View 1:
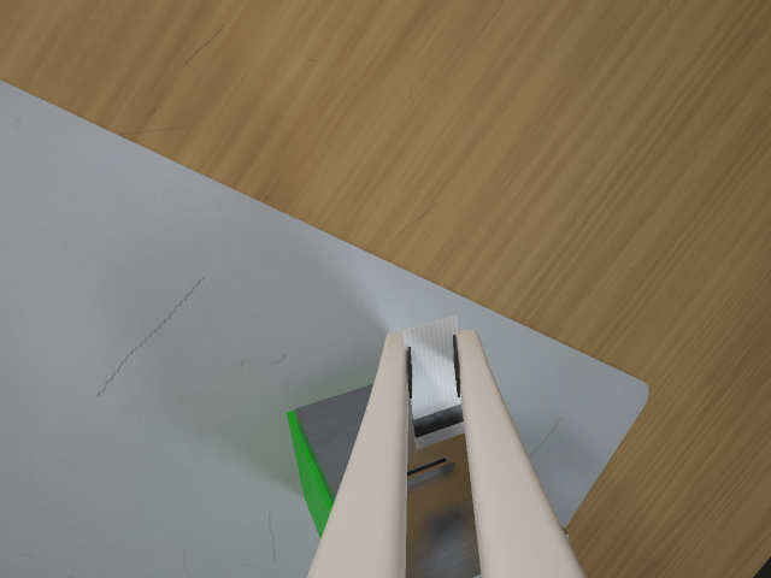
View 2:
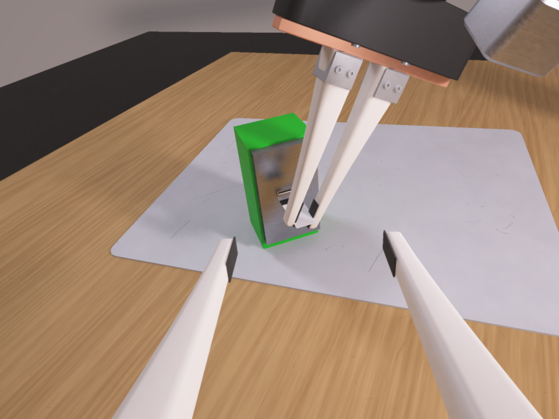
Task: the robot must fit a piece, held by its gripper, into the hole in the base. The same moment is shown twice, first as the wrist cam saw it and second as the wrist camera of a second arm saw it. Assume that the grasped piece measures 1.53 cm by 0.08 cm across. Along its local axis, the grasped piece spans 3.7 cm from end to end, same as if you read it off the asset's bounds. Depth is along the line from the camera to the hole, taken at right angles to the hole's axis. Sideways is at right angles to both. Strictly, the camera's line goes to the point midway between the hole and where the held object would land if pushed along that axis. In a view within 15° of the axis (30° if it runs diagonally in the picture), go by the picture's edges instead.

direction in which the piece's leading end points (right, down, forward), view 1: [0.12, 0.90, 0.41]
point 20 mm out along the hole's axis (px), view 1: [417, 412]
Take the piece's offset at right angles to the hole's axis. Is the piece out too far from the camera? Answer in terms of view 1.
No
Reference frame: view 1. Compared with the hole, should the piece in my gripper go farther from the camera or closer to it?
It should go farther from the camera.
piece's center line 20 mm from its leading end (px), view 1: [435, 380]
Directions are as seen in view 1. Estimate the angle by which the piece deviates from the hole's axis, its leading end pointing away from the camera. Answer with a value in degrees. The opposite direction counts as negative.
-1
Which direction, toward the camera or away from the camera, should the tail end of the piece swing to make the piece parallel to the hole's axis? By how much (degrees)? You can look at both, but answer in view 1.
toward, 1°
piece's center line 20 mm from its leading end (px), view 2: [297, 210]
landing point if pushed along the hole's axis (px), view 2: [282, 188]
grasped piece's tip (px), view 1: [441, 440]
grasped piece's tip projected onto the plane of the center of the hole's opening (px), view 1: [443, 470]
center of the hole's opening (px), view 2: [288, 190]
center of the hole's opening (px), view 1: [422, 467]
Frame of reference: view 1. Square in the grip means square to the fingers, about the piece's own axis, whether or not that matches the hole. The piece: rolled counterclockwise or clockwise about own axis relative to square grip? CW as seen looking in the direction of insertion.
counterclockwise
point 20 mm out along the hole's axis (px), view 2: [298, 204]
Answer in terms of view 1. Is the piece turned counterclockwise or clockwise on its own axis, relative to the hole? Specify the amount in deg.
clockwise, 2°
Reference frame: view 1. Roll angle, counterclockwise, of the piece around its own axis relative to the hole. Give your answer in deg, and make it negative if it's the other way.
-2
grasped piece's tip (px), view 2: [287, 195]
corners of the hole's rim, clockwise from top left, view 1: [396, 475], [445, 456], [447, 459], [398, 478]
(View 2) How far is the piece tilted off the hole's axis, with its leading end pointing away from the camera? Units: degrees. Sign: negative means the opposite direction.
-1
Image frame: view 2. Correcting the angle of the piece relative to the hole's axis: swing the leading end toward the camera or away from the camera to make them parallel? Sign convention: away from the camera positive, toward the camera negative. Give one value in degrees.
+1
